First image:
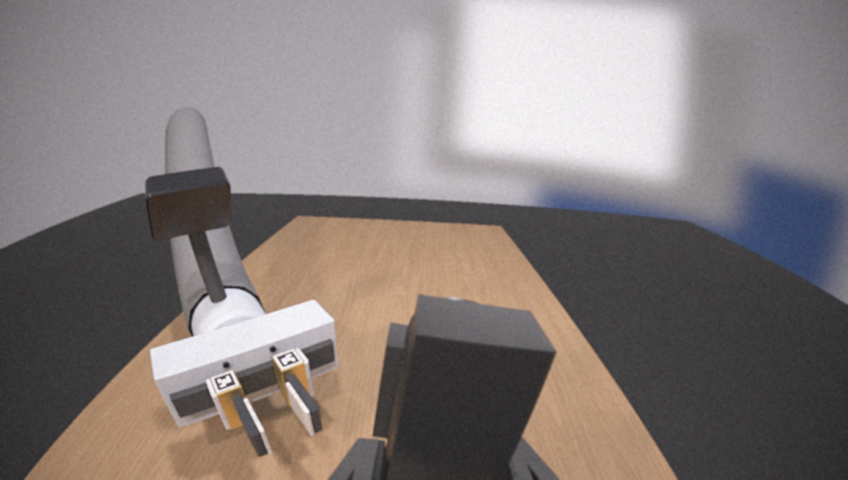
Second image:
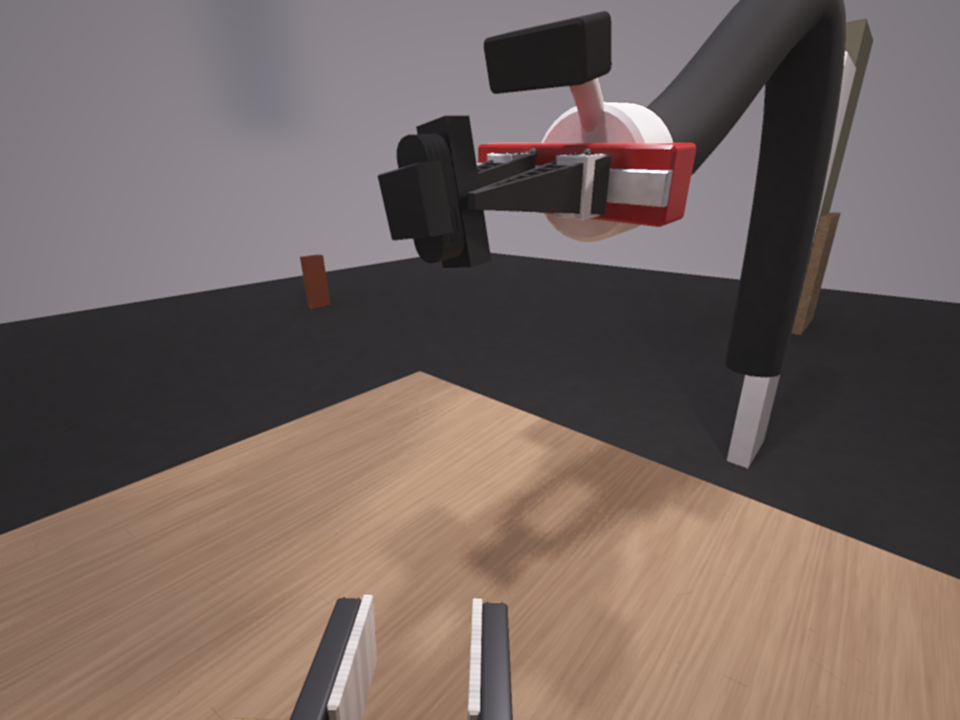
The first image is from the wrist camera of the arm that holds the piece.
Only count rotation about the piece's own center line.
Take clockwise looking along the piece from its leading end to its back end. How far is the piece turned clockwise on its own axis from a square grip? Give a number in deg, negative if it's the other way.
-11
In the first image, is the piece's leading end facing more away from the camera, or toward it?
away
